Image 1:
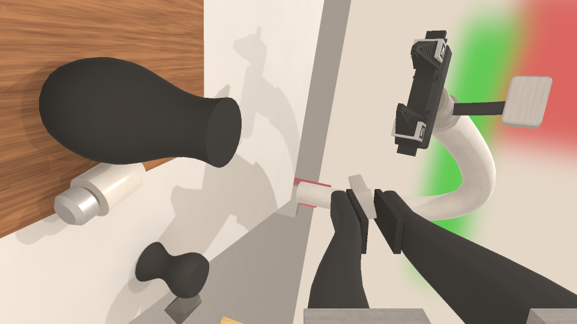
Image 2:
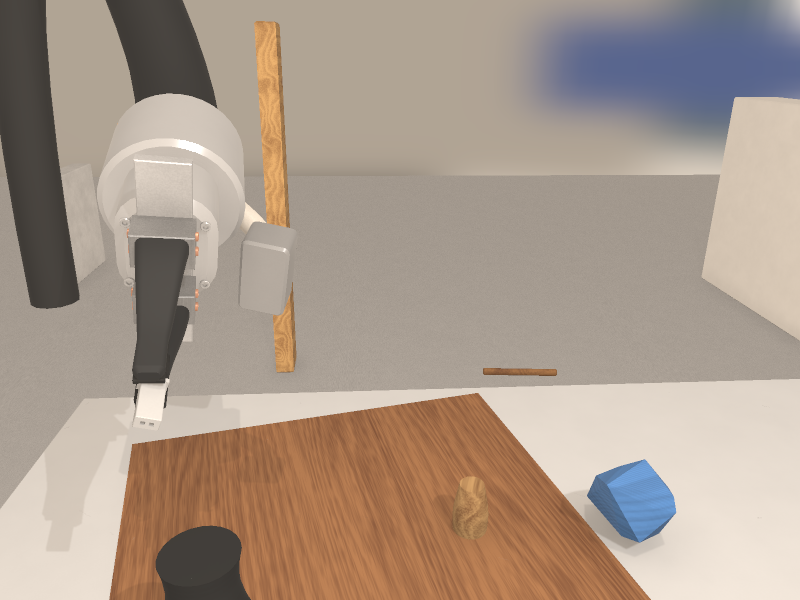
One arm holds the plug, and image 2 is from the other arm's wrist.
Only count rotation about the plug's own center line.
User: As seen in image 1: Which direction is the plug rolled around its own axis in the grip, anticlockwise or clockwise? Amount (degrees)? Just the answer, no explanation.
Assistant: 15.3 deg anticlockwise
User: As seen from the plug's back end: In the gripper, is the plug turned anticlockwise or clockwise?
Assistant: Anticlockwise
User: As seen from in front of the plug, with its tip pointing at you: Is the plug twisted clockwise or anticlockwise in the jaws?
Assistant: Clockwise
